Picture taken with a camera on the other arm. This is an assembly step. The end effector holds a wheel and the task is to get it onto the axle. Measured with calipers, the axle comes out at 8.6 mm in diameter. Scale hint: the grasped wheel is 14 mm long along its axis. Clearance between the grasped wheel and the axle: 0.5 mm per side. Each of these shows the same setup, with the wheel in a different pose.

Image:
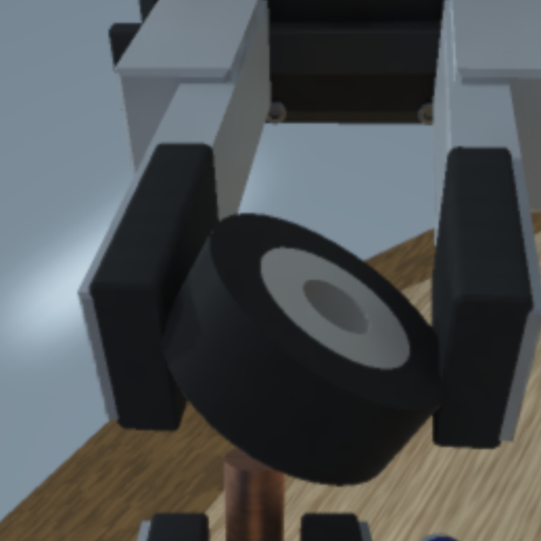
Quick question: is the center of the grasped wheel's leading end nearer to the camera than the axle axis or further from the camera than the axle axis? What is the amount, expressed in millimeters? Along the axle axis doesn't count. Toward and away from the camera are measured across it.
3 mm nearer

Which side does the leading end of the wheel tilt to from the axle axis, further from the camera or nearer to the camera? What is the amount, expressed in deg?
15.7° further

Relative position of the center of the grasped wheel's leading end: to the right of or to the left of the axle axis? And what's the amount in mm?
3 mm right

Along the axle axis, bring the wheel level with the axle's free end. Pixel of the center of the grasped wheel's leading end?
(277, 466)

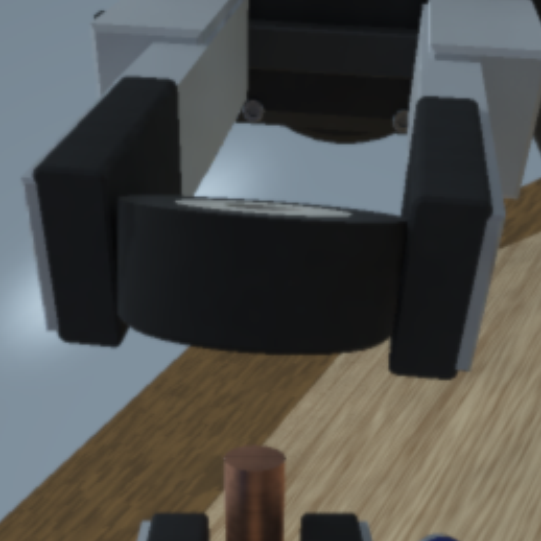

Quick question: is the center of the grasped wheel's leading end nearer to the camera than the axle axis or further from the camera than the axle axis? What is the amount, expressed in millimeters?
2 mm nearer

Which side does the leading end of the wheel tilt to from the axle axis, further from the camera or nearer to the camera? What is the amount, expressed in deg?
5.2° nearer

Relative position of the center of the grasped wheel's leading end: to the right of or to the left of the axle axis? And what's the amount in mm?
0 mm

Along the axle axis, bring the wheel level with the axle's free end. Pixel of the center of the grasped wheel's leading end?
(255, 464)

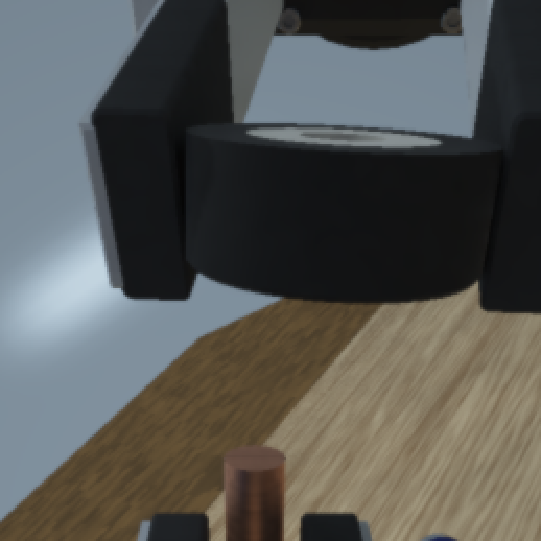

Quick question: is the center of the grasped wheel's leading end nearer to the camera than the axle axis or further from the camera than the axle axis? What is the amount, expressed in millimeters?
6 mm nearer

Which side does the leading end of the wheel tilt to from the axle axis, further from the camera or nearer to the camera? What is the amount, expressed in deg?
0.0°

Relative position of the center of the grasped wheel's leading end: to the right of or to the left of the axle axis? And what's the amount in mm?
9 mm right

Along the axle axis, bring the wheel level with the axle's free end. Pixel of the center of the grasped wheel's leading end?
(322, 476)

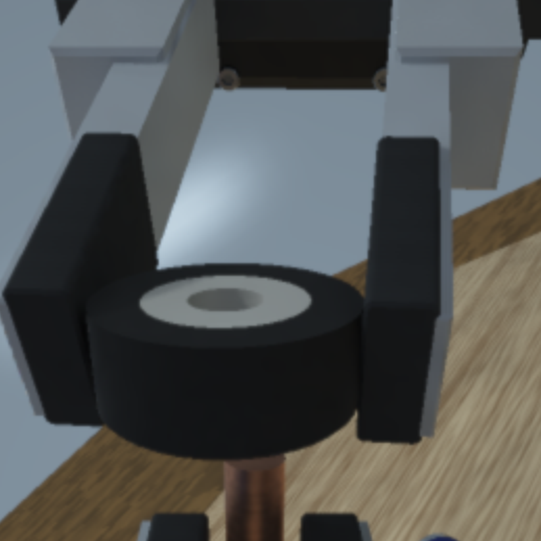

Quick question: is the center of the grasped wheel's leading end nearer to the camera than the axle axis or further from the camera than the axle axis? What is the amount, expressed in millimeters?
2 mm nearer

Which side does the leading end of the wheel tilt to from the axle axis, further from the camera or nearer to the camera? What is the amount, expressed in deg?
2.9° further

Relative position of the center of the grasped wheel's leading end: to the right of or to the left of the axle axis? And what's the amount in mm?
4 mm left

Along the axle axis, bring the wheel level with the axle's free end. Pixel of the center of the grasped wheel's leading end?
(229, 463)

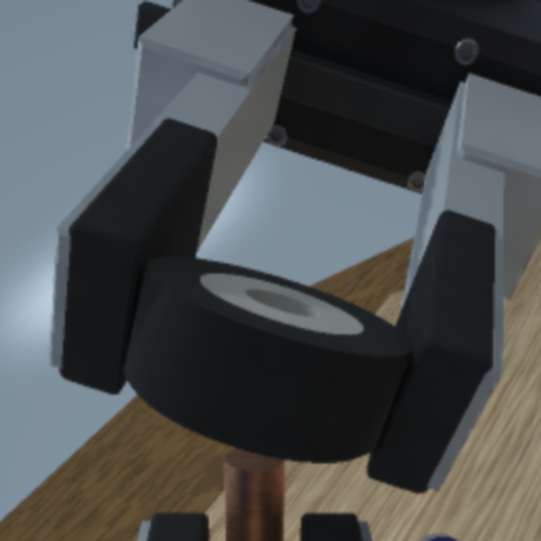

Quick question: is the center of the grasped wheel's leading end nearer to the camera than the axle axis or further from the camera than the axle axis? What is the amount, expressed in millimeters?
3 mm nearer

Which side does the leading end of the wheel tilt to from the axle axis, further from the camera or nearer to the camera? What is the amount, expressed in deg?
2.0° nearer

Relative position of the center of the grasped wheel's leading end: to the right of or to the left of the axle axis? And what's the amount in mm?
0 mm

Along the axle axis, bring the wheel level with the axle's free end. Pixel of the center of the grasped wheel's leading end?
(251, 466)

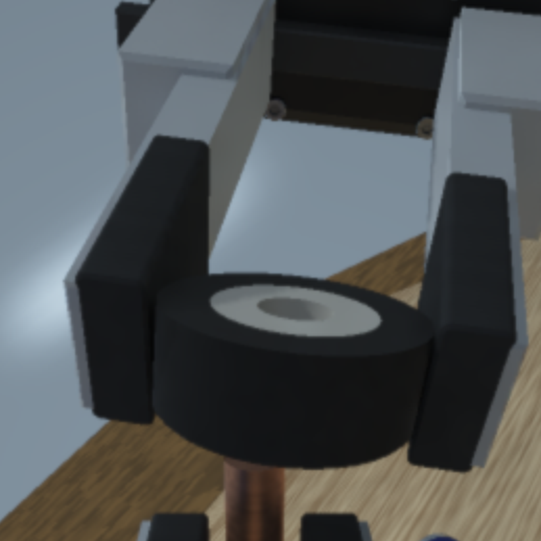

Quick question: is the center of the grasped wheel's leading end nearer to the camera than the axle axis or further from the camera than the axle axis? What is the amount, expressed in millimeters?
3 mm nearer

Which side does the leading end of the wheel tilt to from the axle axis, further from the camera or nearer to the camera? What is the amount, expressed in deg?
1.0° further

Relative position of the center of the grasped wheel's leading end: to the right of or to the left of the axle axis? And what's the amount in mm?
4 mm right

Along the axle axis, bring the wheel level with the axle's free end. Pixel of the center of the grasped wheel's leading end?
(281, 467)

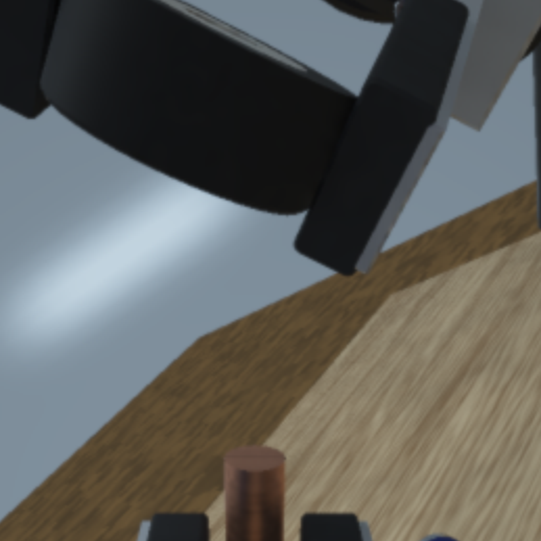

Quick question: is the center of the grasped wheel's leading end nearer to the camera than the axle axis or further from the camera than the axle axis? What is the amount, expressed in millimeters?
5 mm further

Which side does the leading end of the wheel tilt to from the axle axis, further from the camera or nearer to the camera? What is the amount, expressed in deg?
4.2° further

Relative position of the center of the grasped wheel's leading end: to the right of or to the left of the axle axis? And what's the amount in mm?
9 mm left

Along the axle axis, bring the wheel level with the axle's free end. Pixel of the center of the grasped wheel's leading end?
(191, 445)

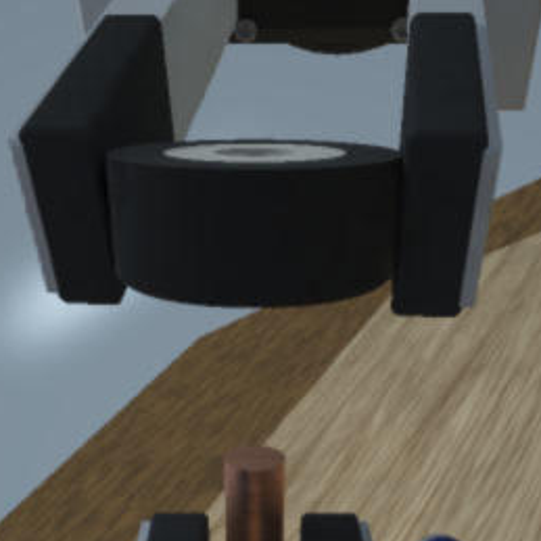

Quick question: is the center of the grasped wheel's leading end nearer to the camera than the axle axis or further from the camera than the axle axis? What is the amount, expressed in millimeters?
0 mm

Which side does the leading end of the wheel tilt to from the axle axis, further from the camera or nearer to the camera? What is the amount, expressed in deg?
0.0°

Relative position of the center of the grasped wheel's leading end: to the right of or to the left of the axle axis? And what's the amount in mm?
0 mm

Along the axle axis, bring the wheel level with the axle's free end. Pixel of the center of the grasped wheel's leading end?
(254, 457)
